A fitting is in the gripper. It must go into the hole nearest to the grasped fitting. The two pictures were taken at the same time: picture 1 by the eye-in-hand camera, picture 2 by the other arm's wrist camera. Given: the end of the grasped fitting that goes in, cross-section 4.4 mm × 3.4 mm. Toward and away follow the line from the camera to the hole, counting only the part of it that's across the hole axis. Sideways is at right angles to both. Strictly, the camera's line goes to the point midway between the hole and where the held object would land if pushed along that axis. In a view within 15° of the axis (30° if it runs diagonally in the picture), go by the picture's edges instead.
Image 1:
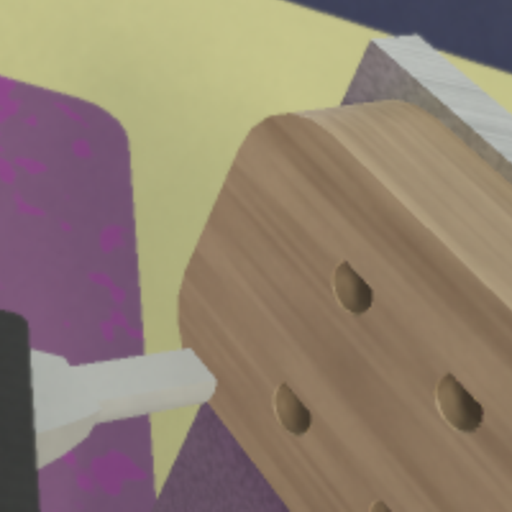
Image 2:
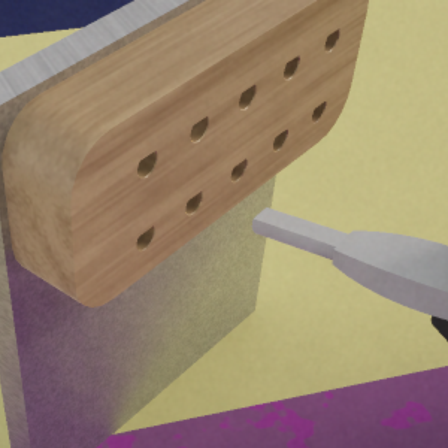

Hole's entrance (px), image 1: (351, 287)
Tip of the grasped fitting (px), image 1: (197, 375)
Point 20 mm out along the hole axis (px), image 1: (191, 324)
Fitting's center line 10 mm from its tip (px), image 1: (113, 389)
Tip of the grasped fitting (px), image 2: (259, 219)
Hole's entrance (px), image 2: (147, 164)
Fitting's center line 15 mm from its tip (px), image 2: (348, 249)
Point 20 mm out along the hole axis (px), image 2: (248, 213)
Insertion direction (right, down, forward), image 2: [-0.71, -0.49, 0.50]
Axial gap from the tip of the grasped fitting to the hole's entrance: 20 mm
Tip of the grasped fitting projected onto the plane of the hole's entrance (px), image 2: (158, 170)
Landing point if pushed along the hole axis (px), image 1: (361, 332)
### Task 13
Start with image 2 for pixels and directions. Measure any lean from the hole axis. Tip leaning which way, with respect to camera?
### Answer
Away from the camera.
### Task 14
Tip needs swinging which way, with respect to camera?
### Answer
Toward the camera.
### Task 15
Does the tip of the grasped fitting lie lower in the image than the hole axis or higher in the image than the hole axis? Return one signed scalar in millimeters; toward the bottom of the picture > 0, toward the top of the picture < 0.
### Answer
0
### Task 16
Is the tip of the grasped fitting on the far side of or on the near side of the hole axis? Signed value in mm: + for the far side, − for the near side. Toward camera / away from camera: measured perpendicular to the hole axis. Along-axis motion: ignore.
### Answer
4
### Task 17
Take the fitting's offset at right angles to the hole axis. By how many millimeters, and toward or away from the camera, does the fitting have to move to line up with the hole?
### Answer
4 mm toward the camera.
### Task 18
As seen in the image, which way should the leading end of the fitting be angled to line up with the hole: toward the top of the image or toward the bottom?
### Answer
top
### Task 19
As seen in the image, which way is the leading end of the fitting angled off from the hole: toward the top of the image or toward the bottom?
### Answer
bottom
